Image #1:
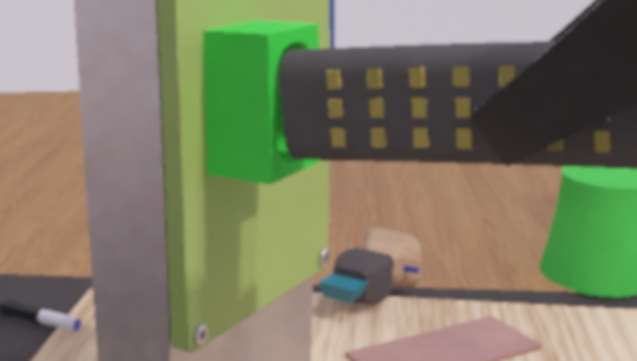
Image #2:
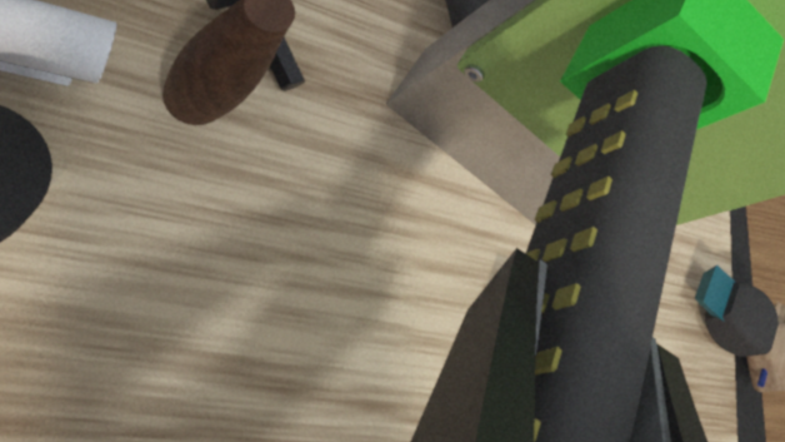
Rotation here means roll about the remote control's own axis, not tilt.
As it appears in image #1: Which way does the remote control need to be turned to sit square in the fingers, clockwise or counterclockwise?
counterclockwise

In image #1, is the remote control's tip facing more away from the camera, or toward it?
away

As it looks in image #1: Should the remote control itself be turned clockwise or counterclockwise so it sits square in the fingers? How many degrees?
14° counterclockwise

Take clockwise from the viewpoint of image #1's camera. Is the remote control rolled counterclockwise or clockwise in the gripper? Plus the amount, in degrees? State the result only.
14° clockwise

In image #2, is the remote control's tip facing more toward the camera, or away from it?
away

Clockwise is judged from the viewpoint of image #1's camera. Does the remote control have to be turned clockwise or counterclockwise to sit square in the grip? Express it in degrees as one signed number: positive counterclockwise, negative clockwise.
14
